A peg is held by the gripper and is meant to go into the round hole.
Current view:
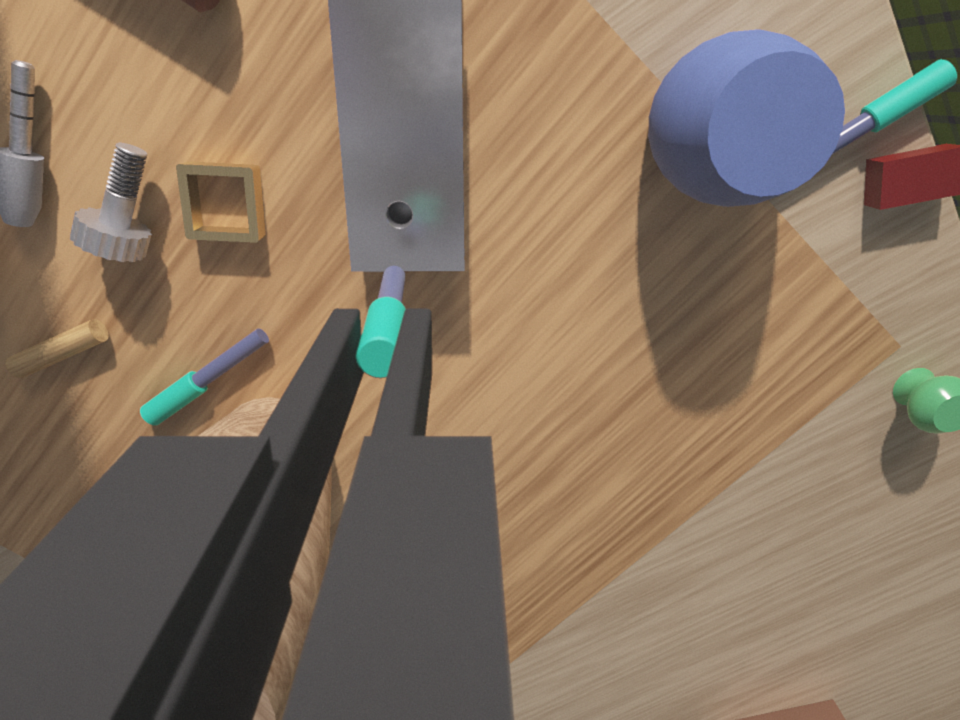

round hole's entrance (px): (399, 214)
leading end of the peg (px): (394, 276)
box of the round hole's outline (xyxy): [386, 201, 412, 227]
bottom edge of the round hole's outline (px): (399, 227)
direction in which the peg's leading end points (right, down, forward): [-0.07, -0.41, 0.91]

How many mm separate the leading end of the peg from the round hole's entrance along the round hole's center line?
Hard to tell from nearly end-on: about 6 to 29 mm. A look from the side would settle it.
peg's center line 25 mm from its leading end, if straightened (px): (384, 301)
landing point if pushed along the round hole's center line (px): (401, 256)

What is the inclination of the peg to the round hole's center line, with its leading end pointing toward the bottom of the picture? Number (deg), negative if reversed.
-1

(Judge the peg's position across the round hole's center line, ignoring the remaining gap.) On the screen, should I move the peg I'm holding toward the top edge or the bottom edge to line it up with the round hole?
top

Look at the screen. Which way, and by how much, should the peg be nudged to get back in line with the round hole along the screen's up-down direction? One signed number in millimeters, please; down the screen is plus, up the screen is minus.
-14.3 mm

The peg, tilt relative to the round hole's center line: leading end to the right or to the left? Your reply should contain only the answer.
left

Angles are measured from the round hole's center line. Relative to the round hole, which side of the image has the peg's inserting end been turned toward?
Left
